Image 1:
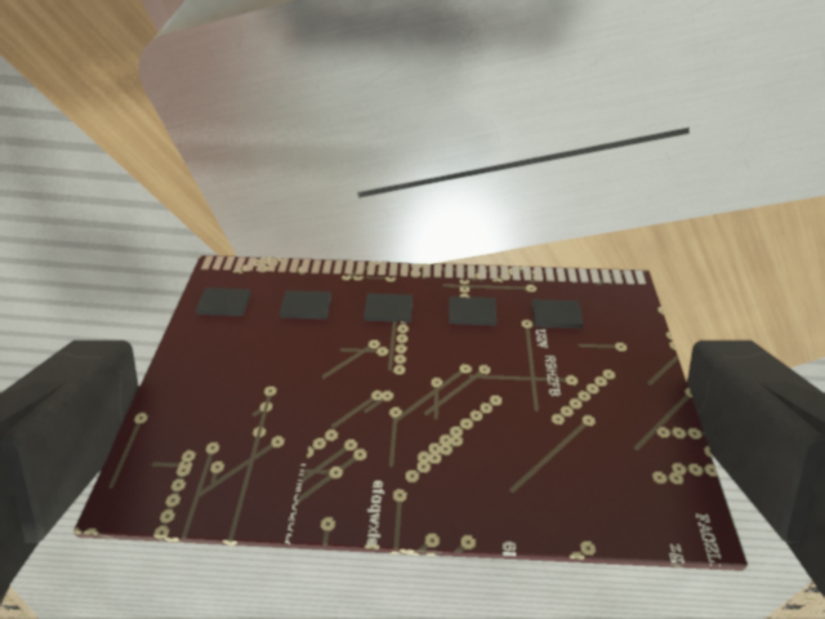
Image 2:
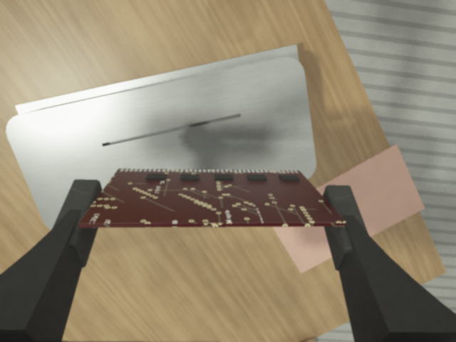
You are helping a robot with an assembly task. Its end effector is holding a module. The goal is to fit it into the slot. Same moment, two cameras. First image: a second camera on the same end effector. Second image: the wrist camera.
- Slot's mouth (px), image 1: [515, 164]
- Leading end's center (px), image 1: [421, 265]
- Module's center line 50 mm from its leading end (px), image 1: [405, 522]
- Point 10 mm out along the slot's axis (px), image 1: [519, 186]
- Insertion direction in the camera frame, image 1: [0.03, -0.69, 0.72]
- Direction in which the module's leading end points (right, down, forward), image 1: [0.05, -0.70, 0.71]
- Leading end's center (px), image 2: [210, 171]
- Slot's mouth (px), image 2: [171, 130]
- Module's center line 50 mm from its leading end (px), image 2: [216, 219]
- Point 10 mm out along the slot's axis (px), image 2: [169, 133]
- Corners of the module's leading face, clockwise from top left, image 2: [122, 168], [295, 170], [294, 173], [123, 171]
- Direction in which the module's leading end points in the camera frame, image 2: [-0.08, -0.31, 0.95]
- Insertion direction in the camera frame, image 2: [-0.06, -0.31, 0.95]
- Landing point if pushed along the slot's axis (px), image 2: [210, 144]
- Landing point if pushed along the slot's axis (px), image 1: [424, 133]
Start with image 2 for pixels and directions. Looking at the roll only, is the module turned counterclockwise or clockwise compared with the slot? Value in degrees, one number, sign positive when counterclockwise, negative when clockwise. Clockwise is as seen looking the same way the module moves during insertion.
-13.8
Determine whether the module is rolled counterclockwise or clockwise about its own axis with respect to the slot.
Clockwise
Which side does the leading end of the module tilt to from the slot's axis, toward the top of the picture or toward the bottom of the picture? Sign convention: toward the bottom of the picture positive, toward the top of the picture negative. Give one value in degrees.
+0.4
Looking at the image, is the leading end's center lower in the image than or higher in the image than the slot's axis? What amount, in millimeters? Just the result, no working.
Lower, 9.0 mm
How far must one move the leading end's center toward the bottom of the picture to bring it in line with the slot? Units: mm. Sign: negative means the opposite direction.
-9.0
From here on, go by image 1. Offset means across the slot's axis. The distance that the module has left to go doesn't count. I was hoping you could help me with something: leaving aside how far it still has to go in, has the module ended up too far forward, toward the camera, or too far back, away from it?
forward
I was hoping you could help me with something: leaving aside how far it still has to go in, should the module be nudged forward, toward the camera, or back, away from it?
back
